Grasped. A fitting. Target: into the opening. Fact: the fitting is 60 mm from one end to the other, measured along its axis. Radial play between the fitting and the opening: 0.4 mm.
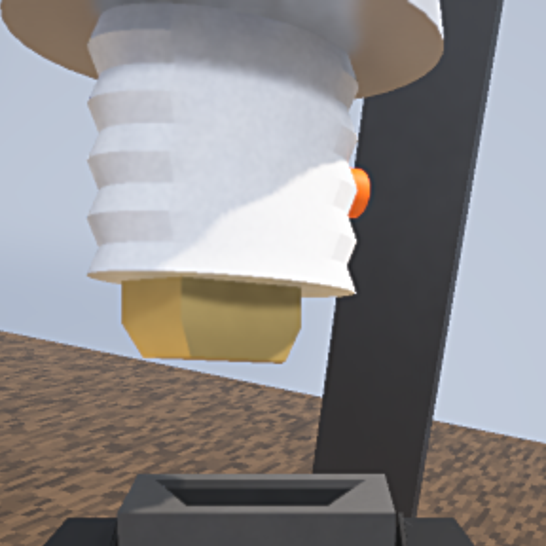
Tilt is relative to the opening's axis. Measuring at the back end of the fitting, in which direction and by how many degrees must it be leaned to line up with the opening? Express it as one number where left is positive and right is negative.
+2°
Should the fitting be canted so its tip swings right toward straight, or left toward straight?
Right
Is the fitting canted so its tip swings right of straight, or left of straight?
Left
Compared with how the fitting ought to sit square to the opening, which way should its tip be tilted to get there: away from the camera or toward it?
Away from the camera
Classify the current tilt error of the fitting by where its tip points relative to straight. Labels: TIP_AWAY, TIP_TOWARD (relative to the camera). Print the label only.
TIP_TOWARD
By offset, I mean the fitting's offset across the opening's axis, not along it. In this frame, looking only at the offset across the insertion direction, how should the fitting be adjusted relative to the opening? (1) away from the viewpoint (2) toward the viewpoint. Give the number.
1
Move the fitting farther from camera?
Yes
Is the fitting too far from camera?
No
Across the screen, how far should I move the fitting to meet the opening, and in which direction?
3.2 mm to the right
